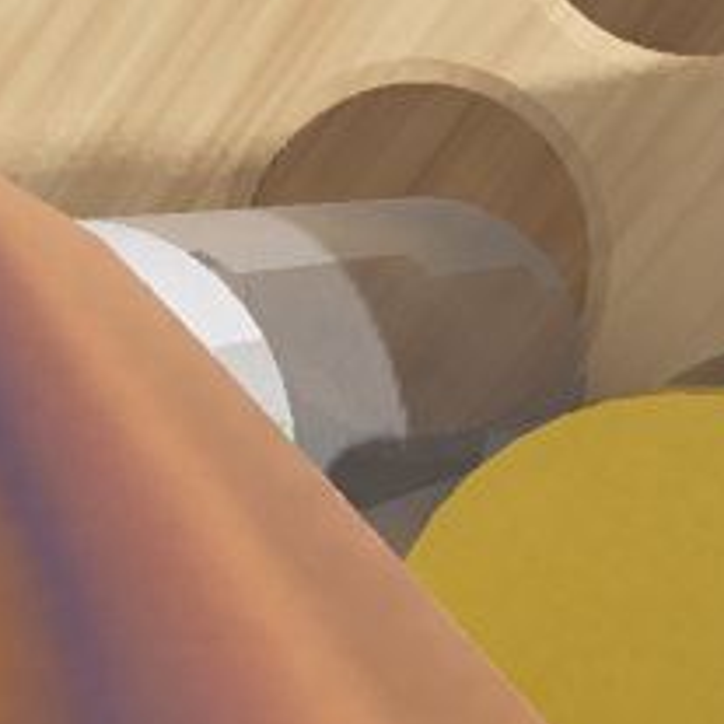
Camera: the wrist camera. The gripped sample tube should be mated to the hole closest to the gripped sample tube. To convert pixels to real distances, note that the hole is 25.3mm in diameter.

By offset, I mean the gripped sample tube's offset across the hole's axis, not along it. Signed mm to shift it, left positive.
1.5 mm

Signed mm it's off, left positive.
-1.5 mm

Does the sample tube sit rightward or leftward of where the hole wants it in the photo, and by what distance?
Rightward, 1.5 mm

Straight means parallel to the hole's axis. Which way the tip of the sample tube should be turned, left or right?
It should be turned to the left.

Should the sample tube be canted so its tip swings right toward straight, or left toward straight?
Left

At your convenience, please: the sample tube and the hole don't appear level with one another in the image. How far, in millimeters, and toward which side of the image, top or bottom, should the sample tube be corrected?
Toward the top, 7.5 mm

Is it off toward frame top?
No

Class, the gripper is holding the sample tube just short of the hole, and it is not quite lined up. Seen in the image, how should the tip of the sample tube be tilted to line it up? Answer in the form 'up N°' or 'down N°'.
down 2°

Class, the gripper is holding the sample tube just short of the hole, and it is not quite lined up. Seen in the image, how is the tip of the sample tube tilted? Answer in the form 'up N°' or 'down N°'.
up 2°
